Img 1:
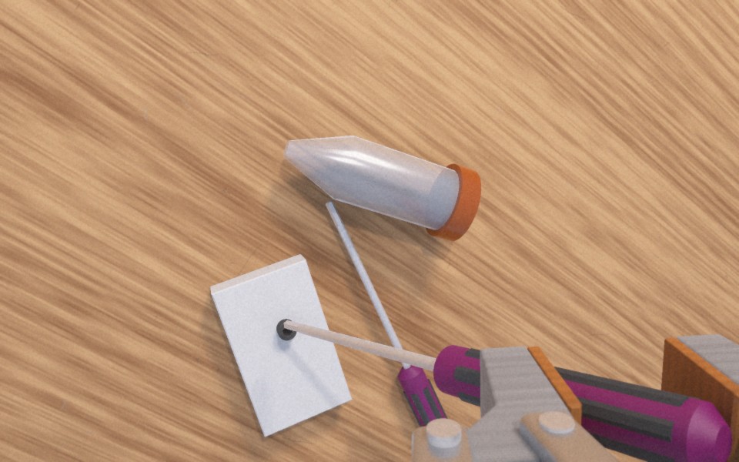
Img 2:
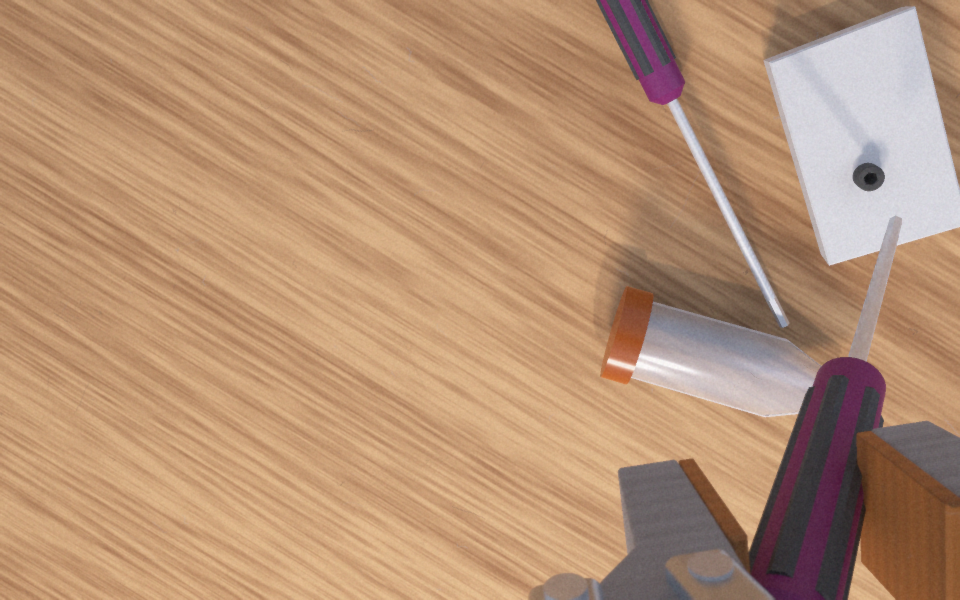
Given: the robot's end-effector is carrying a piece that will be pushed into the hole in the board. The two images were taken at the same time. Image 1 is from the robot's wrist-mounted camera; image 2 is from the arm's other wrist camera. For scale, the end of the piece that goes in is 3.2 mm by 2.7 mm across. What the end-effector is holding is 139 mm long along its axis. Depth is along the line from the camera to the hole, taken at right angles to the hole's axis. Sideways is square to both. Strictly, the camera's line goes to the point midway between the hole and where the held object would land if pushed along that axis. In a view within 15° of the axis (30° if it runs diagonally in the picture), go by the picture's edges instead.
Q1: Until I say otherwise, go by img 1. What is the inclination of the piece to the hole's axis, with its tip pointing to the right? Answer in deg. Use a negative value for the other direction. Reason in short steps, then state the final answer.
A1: Tip at (287, 324)
50 mm back along its center line: (373, 348)
If it were straight, that would be at (315, 380)
The difference has a component of 66.4 px to the right
At about 3.76 px/mm, that's 66.4 / 3.76 = 17.7 mm
Its tail end leans asin(17.7 / 50) = 21° that way, so its tip points to the left
Answer: -21

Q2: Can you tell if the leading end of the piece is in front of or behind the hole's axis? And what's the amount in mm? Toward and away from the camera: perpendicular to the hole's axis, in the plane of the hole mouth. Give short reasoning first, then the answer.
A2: Img 1: tip at (287, 324), hole at (287, 331)
Img 2: tip at (895, 221), hole at (870, 178)
Let g be the gap along the axis, d the offset away from img 1's camera, and s the offset to the right in img 1
s ≈ 1.1 mm
In img 1 it looks -2.2 mm out along the axis: 0.34 g + 0.94 d - 0.01 s = -2.2
In img 2 it looks 11.5 mm out along the axis: 0.31 g - 0.84 d - 0.44 s = 11.5
Solving: g = 16.3 mm, d = -8.2 mm
Answer: In front, 8.2 mm
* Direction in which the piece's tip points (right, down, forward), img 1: [-0.58, 0.01, 0.81]
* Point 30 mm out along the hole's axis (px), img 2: (904, 202)
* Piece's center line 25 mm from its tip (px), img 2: (885, 259)
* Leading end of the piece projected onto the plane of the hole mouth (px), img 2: (878, 206)
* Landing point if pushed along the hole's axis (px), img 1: (280, 311)

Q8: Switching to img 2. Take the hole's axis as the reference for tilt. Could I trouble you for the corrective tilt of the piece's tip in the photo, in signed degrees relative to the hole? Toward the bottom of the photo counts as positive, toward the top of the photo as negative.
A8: +9°

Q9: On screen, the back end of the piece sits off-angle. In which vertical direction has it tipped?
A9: Down

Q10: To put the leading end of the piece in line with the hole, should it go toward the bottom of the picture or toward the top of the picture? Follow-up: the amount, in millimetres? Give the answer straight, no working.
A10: Up, 7.6 mm

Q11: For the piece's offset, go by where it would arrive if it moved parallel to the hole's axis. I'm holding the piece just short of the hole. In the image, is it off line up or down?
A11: down

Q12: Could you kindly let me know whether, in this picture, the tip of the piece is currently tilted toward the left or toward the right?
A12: The tip is tilted toward the right.

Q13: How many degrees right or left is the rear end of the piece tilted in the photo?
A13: 19° left.
